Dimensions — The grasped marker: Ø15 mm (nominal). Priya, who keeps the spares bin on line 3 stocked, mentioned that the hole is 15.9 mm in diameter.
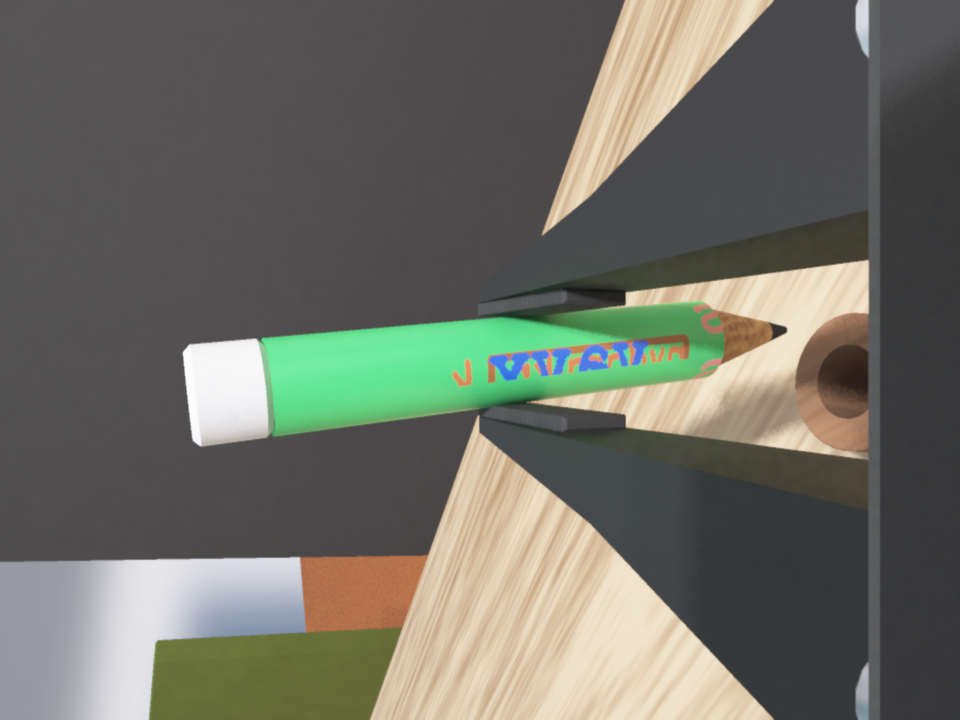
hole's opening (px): (847, 381)
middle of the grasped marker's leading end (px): (784, 329)
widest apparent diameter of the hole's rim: 74 px
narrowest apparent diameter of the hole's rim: 62 px
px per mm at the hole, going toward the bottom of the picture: 4.7
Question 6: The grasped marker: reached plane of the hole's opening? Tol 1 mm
no
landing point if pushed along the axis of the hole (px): (854, 338)
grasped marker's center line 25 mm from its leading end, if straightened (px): (683, 316)
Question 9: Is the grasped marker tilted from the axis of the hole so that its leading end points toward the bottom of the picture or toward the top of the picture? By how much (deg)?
11° up
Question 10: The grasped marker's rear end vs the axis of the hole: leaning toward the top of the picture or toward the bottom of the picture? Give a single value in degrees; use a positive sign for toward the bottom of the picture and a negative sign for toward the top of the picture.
11
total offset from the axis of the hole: 9.2 mm
